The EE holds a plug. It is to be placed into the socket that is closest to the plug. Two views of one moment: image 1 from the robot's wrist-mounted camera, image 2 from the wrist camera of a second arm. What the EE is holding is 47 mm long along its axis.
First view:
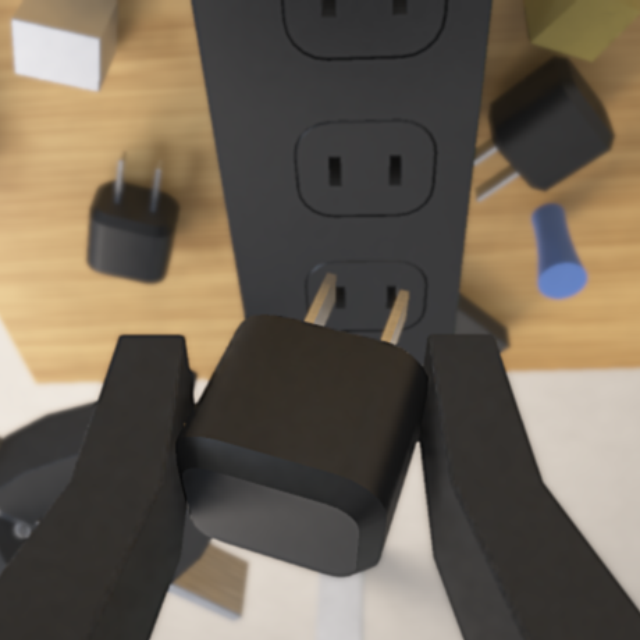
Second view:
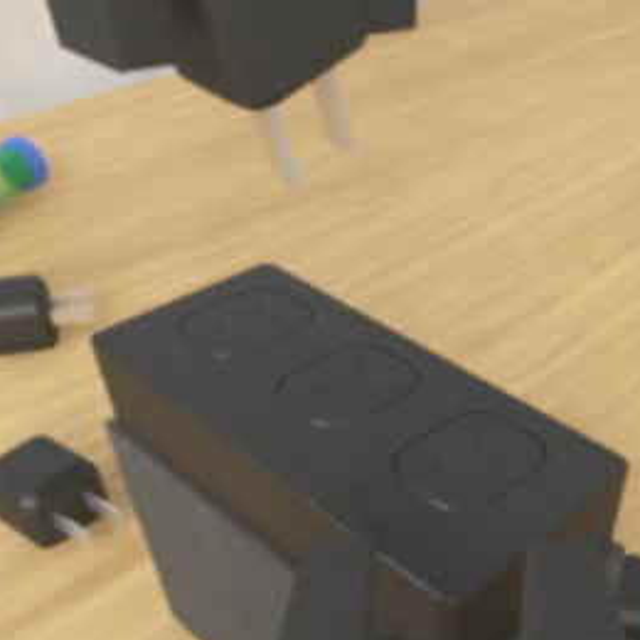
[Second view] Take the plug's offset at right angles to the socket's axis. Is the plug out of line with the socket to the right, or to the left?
left
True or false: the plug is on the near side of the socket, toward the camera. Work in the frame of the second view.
False
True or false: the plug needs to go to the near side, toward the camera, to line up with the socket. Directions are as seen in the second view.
True
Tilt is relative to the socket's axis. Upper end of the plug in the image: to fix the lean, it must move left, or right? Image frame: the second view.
right
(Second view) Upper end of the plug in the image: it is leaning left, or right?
left
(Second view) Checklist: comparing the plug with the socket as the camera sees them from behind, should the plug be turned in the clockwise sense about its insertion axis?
No
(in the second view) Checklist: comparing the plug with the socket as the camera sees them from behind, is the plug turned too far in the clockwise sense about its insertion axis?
Yes
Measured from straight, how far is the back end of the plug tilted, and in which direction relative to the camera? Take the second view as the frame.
11°, toward the camera
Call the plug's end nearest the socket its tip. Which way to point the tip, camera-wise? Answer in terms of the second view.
Toward the camera.
